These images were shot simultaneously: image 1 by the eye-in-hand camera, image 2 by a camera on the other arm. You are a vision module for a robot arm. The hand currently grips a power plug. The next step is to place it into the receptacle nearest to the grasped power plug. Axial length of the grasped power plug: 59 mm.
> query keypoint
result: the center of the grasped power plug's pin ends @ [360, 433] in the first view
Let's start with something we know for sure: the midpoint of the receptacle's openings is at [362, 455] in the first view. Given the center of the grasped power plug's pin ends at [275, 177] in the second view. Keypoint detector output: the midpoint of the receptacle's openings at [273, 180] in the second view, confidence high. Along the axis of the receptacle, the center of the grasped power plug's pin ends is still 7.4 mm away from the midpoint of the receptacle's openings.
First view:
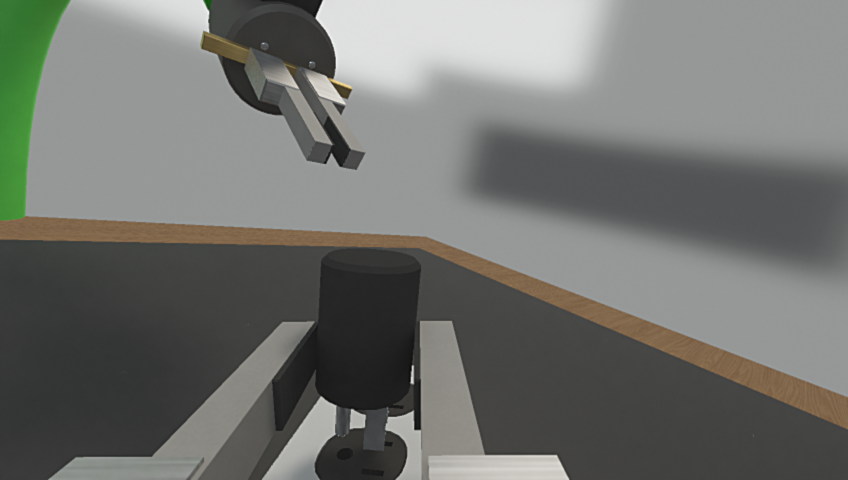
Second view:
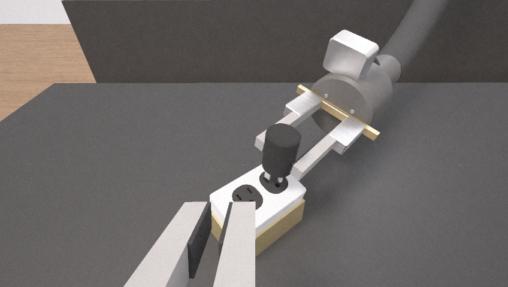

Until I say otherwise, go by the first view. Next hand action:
Tilt the power plug's back end 5 degrees left, pivoting on its leading end. Twist it 8 degrees clockwise, as seen from its back end. Shift the power plug 0.6 mm towards the camera. Then slide it straight in.
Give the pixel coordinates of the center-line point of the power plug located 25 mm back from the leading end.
[365, 361]
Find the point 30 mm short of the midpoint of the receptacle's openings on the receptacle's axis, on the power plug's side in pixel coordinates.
[359, 369]
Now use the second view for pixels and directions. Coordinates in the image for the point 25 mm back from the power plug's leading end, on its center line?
[278, 160]
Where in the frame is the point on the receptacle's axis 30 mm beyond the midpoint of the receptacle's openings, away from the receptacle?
[279, 163]
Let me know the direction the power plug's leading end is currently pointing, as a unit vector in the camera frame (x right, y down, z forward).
[-0.06, 0.71, 0.70]
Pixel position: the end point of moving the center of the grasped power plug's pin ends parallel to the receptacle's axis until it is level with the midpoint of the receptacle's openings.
[273, 181]
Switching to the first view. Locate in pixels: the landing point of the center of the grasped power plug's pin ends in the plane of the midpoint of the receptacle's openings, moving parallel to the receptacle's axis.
[360, 454]
